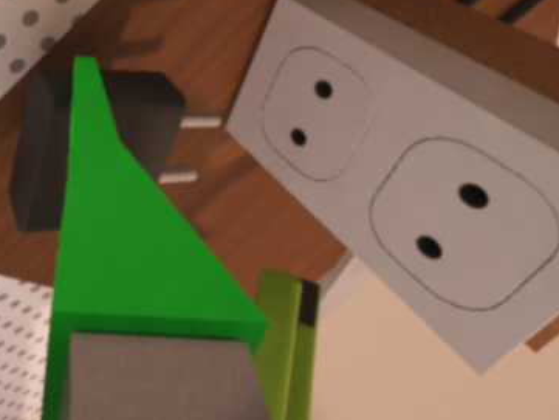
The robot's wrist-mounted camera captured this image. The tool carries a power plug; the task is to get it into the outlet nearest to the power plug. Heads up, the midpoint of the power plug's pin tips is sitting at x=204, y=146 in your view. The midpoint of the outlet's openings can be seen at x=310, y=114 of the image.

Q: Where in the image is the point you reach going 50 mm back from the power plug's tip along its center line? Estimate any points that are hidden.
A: x=32, y=152

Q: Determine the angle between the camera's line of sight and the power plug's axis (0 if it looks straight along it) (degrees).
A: 52 deg

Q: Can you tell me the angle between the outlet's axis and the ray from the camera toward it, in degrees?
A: 40 deg

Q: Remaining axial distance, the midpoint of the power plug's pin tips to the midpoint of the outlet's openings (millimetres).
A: 40.1 mm

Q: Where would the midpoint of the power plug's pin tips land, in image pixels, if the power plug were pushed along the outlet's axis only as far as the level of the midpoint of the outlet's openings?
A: x=304, y=119

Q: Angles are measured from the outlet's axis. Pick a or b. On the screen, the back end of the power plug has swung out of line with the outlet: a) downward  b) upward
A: b

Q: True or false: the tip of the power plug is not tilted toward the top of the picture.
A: True

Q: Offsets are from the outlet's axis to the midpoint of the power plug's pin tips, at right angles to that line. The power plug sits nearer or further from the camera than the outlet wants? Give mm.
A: Further, 2.9 mm.

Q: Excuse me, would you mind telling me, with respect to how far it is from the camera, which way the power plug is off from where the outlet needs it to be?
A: Too far from the camera

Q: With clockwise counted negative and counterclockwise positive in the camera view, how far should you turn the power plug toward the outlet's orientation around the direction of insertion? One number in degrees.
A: -4°

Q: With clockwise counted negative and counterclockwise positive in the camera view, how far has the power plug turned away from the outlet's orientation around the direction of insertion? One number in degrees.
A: +4°

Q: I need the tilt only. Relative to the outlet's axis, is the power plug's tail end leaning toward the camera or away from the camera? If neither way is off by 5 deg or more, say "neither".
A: neither
